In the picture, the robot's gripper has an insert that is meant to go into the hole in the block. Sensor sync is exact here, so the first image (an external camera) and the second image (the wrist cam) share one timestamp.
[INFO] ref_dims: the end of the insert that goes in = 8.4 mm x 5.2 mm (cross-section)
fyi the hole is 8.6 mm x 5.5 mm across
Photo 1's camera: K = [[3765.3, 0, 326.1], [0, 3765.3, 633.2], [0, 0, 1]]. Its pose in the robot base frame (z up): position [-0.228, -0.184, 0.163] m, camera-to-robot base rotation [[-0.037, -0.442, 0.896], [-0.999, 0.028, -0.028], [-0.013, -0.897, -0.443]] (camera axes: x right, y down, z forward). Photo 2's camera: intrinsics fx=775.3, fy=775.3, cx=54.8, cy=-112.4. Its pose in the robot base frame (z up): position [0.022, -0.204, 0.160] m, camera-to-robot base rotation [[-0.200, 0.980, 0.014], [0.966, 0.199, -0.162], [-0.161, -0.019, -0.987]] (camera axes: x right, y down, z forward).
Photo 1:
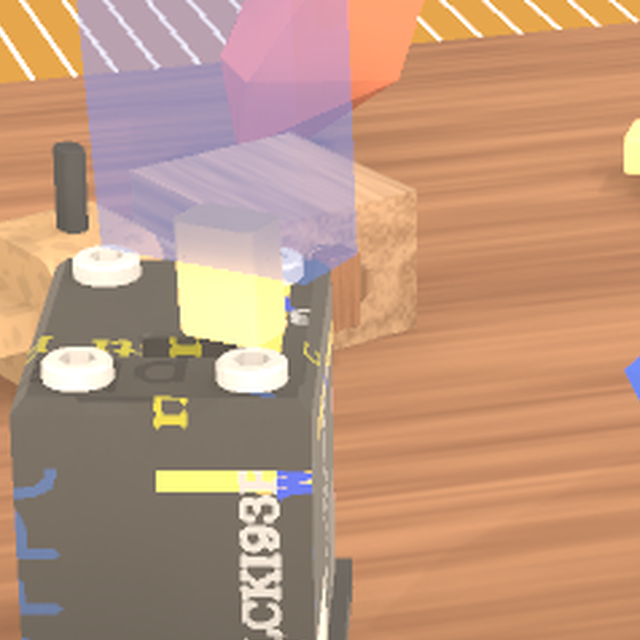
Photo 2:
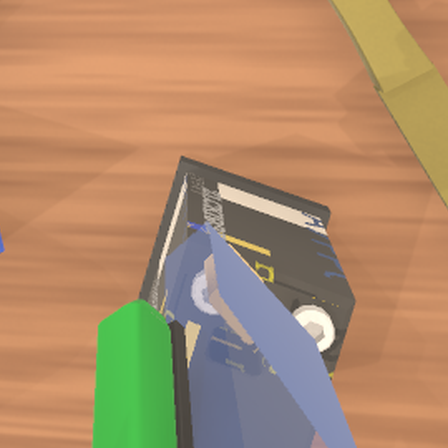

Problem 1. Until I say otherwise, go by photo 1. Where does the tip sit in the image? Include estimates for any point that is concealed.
(233, 331)
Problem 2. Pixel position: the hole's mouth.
(187, 345)
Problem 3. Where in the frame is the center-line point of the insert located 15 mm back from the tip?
(222, 165)
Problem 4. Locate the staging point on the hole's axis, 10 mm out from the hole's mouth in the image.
(184, 240)
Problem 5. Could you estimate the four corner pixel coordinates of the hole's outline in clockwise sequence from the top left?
(142, 333), (237, 334), (233, 356), (136, 356)
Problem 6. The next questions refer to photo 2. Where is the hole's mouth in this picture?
(237, 352)
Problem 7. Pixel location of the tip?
(233, 272)
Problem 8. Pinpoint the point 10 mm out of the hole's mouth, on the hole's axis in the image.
(242, 392)
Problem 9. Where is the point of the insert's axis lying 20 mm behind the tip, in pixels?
(251, 353)
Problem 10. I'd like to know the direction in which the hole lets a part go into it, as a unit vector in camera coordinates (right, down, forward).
[0.16, 0.02, 0.99]
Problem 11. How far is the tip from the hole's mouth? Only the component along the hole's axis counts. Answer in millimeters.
7.1 mm
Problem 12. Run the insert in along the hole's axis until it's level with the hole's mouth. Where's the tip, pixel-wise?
(230, 251)
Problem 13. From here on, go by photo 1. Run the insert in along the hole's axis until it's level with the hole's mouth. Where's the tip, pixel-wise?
(235, 408)
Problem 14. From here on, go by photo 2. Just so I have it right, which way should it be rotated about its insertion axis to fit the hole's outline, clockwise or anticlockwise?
Anticlockwise
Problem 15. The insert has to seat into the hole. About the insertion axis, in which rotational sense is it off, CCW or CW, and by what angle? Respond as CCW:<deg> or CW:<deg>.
CW:30
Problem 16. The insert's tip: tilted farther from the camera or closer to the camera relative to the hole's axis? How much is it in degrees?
1° closer
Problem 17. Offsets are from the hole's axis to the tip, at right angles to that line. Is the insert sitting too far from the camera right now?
No
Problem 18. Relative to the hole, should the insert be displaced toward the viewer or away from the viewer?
Away from the viewer
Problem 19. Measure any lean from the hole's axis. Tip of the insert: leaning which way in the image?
Left
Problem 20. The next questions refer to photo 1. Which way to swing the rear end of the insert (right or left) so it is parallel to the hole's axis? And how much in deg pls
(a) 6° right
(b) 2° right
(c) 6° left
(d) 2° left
b
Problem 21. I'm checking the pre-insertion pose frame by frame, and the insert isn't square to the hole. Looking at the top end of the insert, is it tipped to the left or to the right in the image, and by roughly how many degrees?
To the left, about 2°
